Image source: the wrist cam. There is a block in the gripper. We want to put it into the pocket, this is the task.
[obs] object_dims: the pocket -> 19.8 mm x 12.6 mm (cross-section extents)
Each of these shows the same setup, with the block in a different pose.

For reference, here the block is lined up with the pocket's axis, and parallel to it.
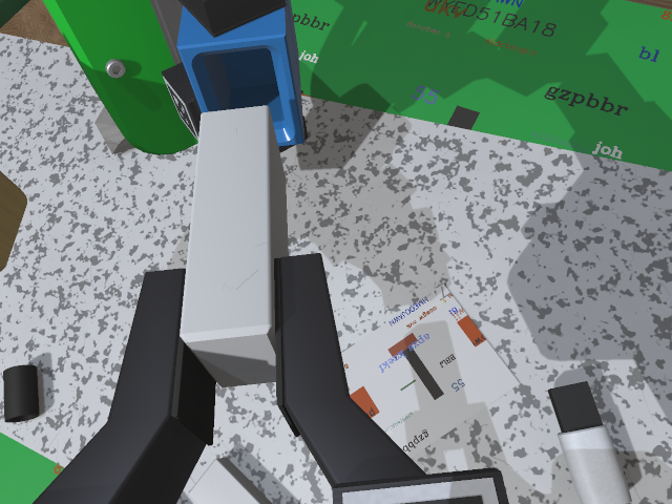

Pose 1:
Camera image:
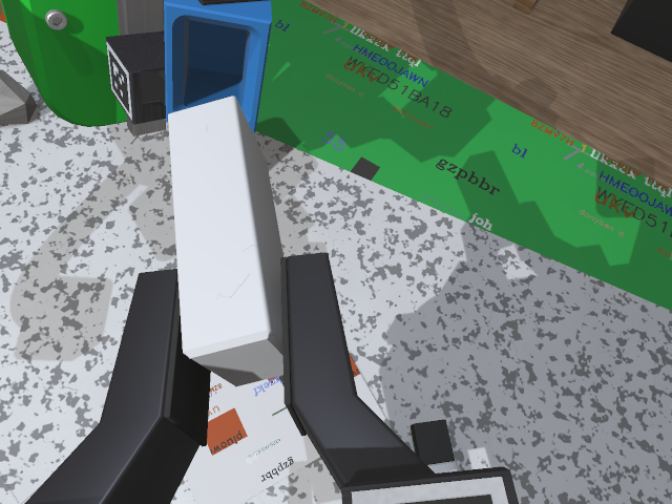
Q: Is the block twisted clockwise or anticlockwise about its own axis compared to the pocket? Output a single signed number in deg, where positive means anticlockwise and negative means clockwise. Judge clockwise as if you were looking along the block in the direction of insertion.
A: 25
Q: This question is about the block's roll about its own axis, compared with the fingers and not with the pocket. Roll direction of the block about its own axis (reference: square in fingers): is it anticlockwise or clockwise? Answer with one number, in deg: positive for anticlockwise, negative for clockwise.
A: 6
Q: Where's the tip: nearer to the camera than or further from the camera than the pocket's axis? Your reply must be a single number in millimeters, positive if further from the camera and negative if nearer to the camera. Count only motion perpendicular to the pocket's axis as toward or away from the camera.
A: -0.6
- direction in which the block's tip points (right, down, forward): [-0.20, -0.86, 0.47]
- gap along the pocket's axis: 20.0 mm

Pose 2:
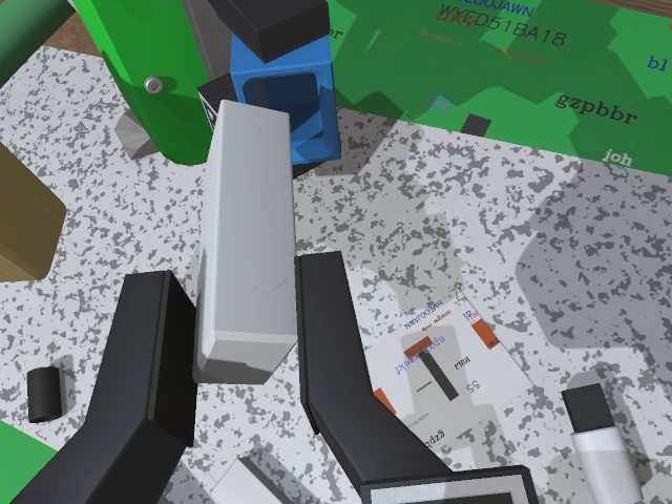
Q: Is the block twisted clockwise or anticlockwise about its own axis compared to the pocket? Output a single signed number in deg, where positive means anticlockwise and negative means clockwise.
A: -25
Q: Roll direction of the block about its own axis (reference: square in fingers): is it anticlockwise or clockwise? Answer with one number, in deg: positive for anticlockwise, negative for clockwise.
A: -25
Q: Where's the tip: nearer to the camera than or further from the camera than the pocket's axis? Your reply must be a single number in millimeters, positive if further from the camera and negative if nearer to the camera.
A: -6.9
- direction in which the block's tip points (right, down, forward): [-0.08, -0.85, 0.52]
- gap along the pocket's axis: 13.3 mm

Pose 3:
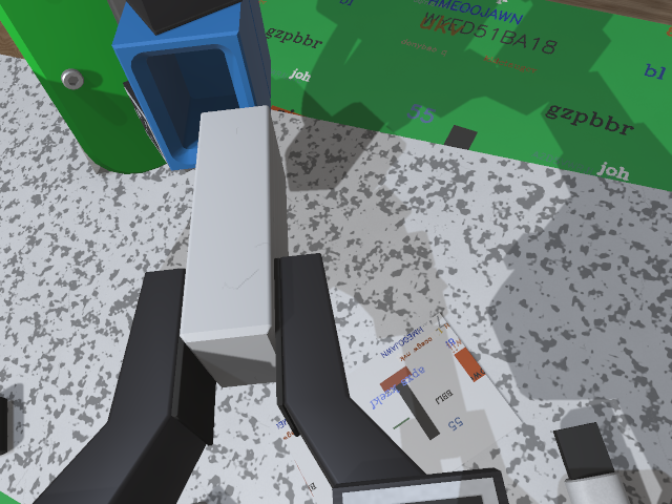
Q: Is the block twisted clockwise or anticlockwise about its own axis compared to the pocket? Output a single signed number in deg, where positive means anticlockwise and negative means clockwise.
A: 0
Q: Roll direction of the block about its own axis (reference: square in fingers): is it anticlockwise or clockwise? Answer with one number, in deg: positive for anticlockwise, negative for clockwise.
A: 0
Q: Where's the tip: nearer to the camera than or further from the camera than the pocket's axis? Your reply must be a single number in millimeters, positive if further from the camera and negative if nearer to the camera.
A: 6.1
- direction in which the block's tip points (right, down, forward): [-0.08, -0.83, 0.55]
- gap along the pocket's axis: 0.6 mm

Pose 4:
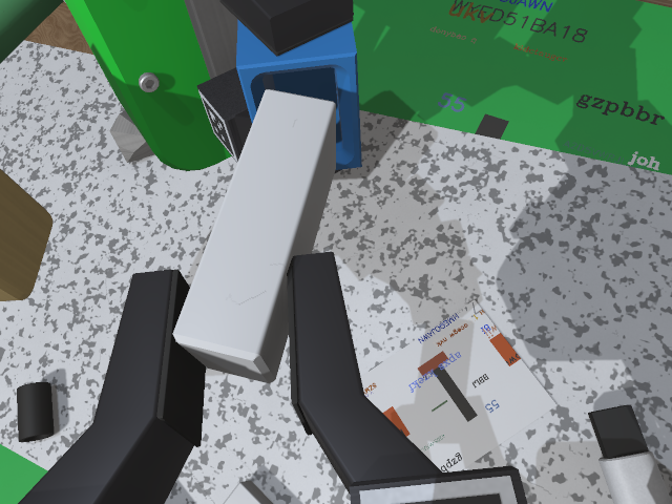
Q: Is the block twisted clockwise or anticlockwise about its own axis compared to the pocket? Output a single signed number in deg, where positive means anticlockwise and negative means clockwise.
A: -5
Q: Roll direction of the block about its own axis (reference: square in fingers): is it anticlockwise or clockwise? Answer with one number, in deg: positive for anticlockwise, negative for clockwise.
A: -4
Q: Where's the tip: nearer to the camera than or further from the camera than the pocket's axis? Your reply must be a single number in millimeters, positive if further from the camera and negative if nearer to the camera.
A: -1.8
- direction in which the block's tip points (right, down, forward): [0.23, -0.89, 0.39]
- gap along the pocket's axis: 3.2 mm

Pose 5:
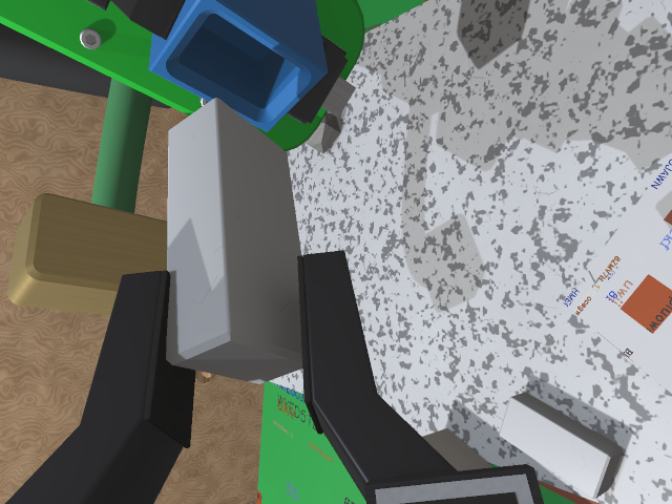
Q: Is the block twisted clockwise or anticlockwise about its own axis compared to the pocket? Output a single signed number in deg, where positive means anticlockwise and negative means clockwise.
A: -14
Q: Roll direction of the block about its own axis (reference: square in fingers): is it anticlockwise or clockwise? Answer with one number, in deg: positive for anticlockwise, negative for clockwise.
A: 29
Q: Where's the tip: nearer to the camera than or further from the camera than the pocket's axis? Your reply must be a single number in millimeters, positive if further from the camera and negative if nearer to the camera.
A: 5.0
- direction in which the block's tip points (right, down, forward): [-0.16, -0.85, 0.50]
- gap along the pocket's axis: 12.4 mm

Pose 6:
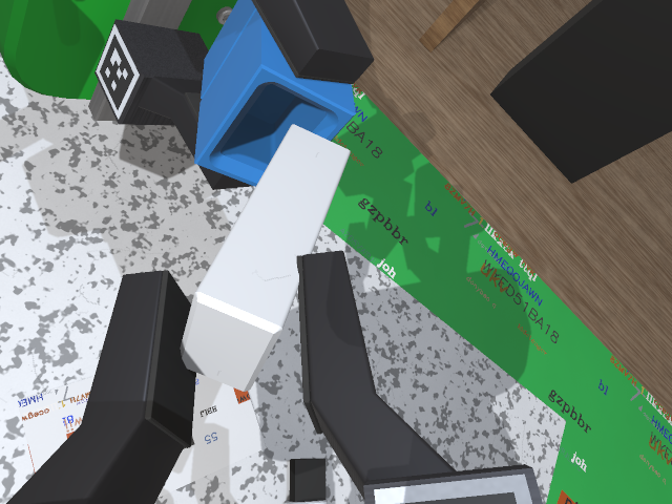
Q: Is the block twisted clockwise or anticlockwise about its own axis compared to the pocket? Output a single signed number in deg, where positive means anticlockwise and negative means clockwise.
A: 16
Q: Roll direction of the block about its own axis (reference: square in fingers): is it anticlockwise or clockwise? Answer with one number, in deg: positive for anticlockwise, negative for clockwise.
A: -26
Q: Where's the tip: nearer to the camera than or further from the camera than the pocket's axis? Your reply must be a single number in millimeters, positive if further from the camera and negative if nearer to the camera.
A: 5.0
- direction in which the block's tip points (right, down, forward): [0.23, -0.68, 0.70]
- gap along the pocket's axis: 3.7 mm

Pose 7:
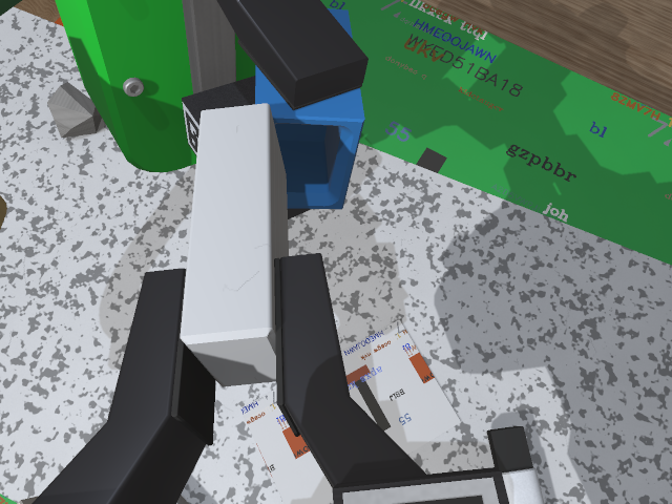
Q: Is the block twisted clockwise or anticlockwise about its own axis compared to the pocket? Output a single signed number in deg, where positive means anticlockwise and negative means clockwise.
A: 12
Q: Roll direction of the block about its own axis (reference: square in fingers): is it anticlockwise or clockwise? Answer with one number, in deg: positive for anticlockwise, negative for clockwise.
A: 0
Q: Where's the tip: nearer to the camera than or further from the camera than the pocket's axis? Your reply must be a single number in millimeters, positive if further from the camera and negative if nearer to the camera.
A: -7.3
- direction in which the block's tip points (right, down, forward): [-0.08, -0.84, 0.54]
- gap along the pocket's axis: 0.2 mm
